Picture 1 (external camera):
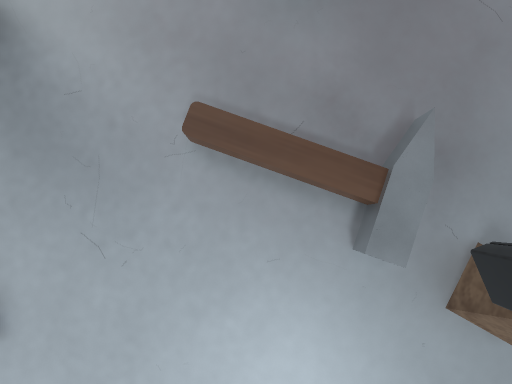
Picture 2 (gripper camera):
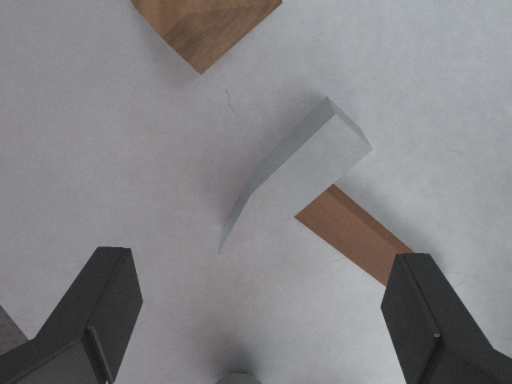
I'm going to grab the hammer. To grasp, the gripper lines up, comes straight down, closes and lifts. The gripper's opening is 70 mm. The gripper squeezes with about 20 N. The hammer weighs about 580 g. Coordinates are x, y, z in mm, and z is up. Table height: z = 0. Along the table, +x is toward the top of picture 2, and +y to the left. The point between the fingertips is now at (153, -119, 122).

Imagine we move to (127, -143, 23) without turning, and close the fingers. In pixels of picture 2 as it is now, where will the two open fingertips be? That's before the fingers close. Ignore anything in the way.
(240, 180) and (367, 182)

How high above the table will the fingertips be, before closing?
23 mm

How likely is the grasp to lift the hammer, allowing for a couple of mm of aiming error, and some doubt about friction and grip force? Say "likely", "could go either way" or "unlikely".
likely
